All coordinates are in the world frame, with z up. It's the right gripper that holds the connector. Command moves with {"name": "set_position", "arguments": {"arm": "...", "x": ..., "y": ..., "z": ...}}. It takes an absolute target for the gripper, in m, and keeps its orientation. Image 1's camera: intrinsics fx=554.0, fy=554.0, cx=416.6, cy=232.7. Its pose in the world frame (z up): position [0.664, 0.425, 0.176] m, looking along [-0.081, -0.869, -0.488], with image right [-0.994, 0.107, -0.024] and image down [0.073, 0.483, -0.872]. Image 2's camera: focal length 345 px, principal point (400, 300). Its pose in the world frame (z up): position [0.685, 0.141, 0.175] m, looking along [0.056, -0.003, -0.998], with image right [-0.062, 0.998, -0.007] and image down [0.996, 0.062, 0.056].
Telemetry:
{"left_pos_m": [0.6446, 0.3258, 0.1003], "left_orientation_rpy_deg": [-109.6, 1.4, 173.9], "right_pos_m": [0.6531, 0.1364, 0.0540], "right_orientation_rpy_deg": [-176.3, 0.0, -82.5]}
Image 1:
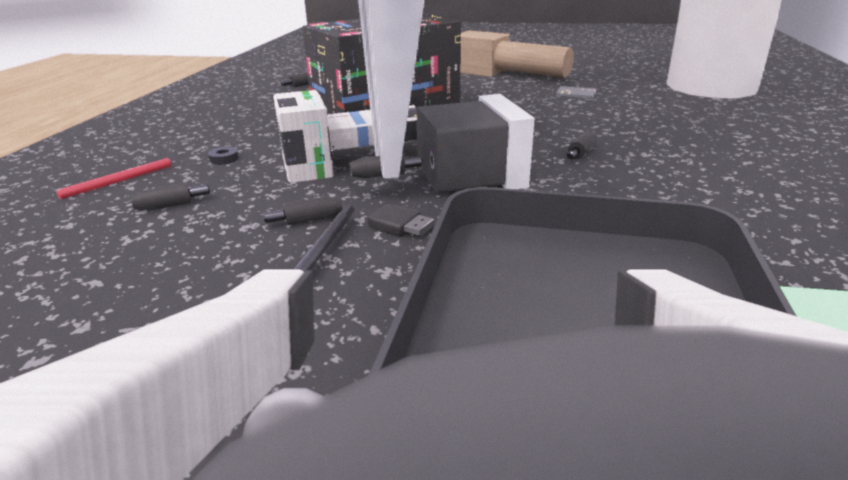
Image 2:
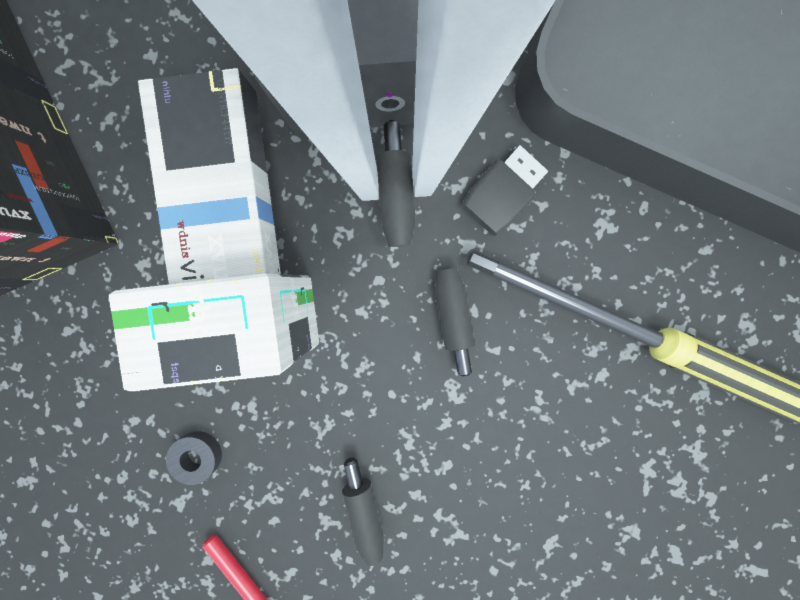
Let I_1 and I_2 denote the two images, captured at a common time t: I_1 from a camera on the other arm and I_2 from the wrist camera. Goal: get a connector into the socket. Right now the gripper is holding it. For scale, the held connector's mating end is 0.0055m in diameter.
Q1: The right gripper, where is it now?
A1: [0.6531, 0.1364, 0.0540]

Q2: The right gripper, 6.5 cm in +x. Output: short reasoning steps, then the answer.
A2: Now at [0.6531, 0.1364, 0.0540]
Move by [0.0650, 0.0000, 0.0000]
x: 0.6531 + 0.0650 = 0.7181
y: 0.1364 + 0.0000 = 0.1364
z: 0.0540 + 0.0000 = 0.0540
Answer: {"name": "set_position", "arguments": {"arm": "right", "x": 0.7181, "y": 0.1364, "z": 0.0540}}
